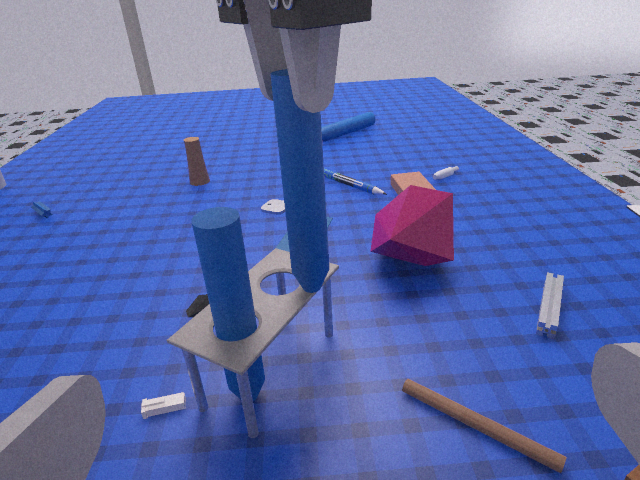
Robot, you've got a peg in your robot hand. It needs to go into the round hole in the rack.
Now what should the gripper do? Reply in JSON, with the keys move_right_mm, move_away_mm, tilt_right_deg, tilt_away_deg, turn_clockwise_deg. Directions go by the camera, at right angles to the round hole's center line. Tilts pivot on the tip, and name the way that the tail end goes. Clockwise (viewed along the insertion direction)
{"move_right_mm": -16.4, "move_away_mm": 8.7, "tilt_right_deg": 0, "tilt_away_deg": -1, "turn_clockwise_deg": 0}

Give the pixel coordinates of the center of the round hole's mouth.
(279, 281)

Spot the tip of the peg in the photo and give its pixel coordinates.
(312, 287)

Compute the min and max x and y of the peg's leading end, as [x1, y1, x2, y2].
[303, 282, 320, 292]

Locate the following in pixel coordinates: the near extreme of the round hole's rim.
(280, 293)

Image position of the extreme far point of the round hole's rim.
(279, 270)

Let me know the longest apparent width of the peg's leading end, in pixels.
18

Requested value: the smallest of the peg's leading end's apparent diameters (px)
10

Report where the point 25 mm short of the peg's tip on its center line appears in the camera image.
(308, 245)

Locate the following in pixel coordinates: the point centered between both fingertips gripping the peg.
(297, 105)

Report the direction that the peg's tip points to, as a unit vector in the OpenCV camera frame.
[0.06, 0.87, 0.49]

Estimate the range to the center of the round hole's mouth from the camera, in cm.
23.9 cm

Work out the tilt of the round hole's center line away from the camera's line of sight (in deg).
55

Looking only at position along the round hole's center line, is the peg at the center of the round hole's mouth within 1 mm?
yes

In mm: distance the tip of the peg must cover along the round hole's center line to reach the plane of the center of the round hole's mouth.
0 mm

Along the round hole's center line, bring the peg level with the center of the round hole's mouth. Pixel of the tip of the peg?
(312, 287)

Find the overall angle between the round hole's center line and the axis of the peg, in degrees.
1
